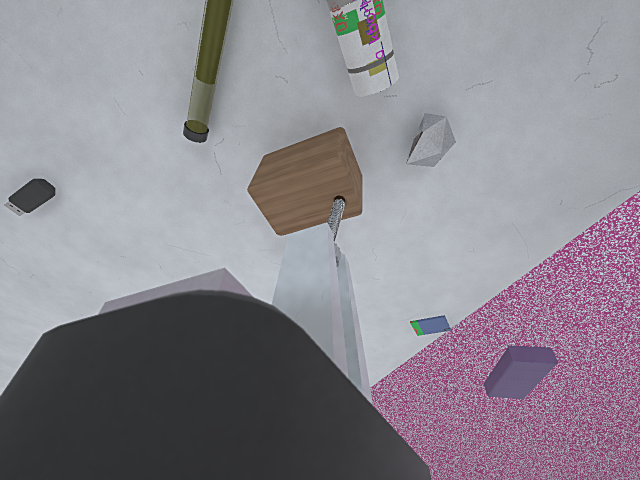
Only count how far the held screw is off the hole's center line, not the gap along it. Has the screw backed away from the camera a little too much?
No

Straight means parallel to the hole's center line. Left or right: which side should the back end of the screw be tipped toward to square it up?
Right

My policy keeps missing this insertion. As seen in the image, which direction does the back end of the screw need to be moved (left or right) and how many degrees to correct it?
Right, 7 degrees
